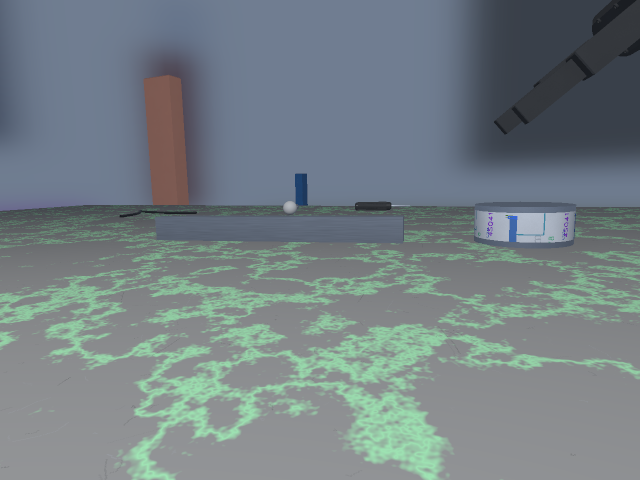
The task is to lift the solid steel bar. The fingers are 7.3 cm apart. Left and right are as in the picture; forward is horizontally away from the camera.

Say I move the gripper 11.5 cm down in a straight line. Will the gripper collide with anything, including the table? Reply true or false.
true
